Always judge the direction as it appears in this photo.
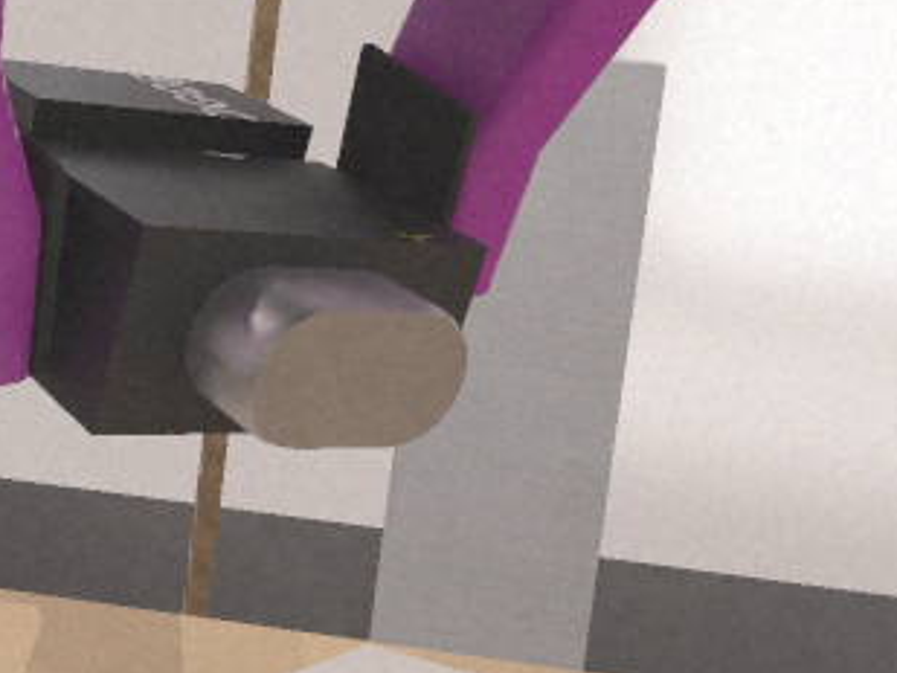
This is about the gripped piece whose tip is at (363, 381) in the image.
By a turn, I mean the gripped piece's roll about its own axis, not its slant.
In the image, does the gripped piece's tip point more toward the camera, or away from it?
Toward
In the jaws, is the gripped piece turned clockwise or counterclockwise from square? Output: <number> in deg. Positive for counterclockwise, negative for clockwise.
-12.6
